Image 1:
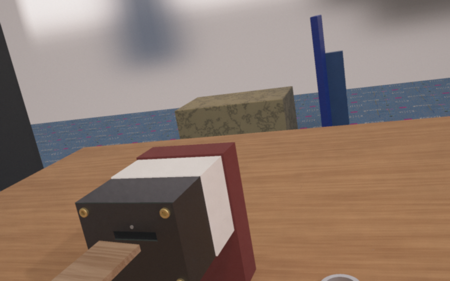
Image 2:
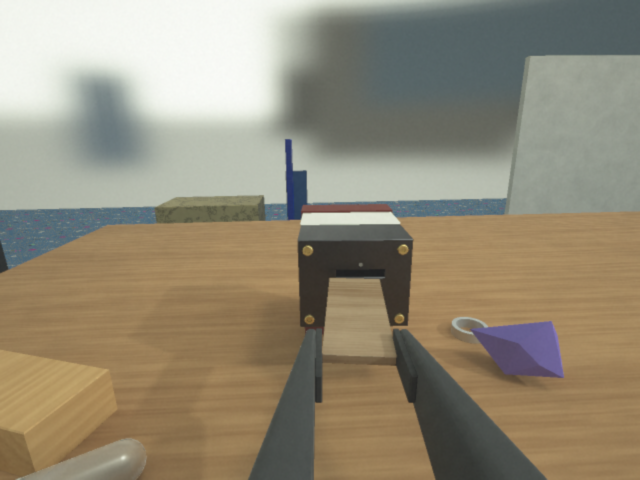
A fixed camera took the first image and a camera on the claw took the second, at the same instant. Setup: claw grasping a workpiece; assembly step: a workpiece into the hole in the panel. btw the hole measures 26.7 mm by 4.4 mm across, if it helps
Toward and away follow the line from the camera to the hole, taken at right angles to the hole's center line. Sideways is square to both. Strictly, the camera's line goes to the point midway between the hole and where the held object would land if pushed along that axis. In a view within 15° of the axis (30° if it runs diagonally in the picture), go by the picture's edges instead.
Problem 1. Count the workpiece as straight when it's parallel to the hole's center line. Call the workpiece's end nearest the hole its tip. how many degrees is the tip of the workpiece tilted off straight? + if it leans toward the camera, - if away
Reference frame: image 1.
+4°
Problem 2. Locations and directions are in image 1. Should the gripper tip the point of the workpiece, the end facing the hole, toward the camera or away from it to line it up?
Away from it
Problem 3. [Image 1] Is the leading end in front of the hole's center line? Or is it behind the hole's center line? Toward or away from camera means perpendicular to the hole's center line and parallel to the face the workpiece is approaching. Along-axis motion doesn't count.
Behind
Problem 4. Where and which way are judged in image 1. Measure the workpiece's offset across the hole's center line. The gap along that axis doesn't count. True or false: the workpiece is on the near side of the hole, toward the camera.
False
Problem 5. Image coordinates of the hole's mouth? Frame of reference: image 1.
[134, 236]
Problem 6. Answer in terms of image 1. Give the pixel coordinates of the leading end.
[119, 245]
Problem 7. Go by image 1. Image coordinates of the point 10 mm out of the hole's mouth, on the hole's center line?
[123, 245]
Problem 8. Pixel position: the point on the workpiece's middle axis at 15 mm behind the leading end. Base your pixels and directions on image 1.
[101, 262]
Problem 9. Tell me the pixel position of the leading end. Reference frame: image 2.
[354, 281]
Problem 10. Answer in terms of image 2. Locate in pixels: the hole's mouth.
[360, 273]
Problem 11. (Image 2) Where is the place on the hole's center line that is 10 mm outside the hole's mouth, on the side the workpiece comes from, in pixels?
[362, 281]
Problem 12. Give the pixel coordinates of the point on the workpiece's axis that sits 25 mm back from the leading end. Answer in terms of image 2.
[355, 304]
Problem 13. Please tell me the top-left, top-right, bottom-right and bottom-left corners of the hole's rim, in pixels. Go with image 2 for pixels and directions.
[336, 270], [385, 269], [384, 277], [336, 277]
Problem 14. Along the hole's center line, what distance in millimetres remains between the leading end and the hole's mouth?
8 mm
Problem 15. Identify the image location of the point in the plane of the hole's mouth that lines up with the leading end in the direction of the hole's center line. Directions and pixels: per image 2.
[353, 275]
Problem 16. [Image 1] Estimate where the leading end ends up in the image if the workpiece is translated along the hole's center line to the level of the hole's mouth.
[128, 237]
